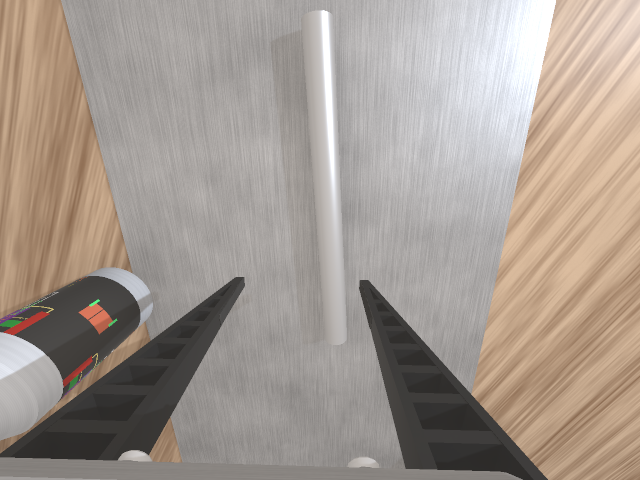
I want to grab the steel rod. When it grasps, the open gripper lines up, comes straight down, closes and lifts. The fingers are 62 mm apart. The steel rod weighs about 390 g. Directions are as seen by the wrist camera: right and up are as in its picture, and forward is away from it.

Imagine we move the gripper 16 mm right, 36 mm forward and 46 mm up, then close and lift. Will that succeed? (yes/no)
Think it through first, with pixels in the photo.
Open fingertips: [283, 205] and [375, 207]
Their height above the table: 6 mm
Way in: clear.
The fingers overlap it by 11 mm from their tips.
Width at the pads: 17 mm
Once gripped, the pads press on it about 5° from head-on.
Weight: about 390 g
Center of mass: [328, 207], 1 mm horizontally from the middle of where it's gripped
The pads can hold that.
Answer: yes

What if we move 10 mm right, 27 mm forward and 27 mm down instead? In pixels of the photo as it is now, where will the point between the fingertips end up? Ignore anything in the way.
[320, 317]

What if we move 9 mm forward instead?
[303, 280]

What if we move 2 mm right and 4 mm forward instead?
[306, 281]

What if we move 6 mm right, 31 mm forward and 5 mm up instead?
[314, 268]

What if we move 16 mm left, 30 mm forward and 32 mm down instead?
[280, 323]

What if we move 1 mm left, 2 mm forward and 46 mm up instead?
[300, 198]

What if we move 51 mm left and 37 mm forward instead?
[231, 274]
